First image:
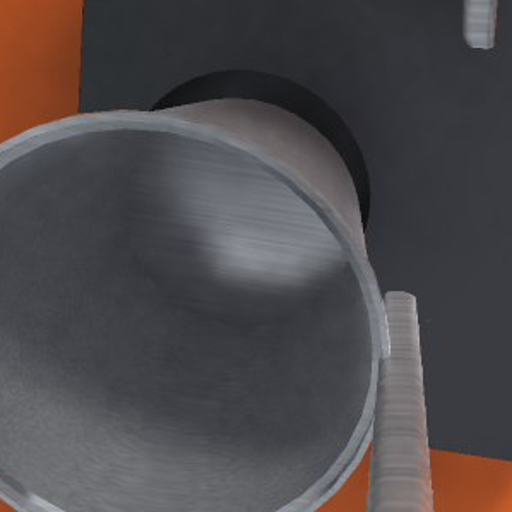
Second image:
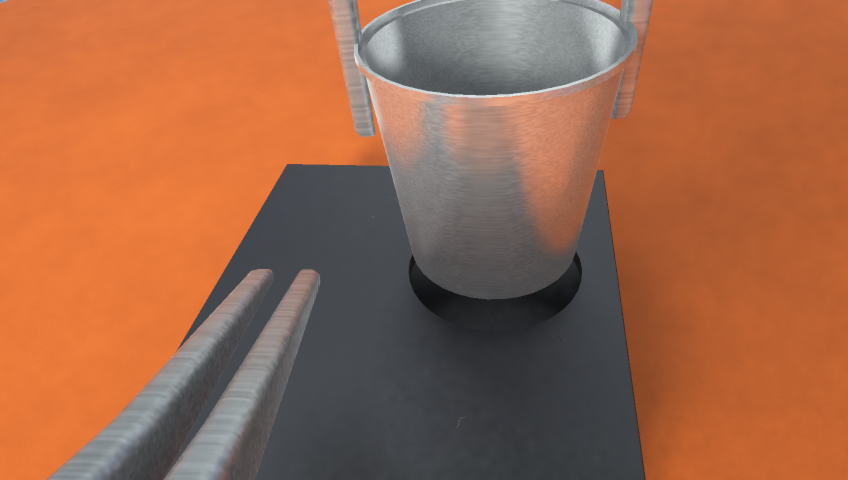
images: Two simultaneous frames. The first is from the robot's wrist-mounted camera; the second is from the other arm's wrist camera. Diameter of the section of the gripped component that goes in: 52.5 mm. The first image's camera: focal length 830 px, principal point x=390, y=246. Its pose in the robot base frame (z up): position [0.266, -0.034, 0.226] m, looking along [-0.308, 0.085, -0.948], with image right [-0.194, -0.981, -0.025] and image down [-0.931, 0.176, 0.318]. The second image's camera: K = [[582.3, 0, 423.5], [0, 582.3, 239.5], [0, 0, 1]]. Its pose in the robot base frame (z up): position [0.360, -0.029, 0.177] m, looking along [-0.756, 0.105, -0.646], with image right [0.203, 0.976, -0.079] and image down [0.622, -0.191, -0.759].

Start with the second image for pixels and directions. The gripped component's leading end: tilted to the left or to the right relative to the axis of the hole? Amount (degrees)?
0°
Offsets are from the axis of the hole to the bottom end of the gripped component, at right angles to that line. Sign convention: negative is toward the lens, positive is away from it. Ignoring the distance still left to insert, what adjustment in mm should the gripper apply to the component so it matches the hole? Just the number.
-3
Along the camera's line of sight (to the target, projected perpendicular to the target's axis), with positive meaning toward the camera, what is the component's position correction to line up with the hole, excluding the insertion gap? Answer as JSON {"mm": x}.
{"mm": 3}
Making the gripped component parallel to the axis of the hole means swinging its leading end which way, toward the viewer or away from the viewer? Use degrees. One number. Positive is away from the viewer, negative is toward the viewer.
0
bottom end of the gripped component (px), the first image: x=240, y=218
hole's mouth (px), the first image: x=246, y=195
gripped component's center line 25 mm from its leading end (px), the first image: x=214, y=255
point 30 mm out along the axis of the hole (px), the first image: x=217, y=235
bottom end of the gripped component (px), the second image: x=492, y=240
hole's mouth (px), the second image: x=493, y=265
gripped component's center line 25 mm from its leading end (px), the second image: x=492, y=176
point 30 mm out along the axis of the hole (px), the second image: x=493, y=191
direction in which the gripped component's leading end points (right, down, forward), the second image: [0.08, 0.76, 0.65]
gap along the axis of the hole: 8 mm
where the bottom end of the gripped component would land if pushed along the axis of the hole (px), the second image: x=492, y=259
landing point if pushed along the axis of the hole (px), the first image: x=247, y=207
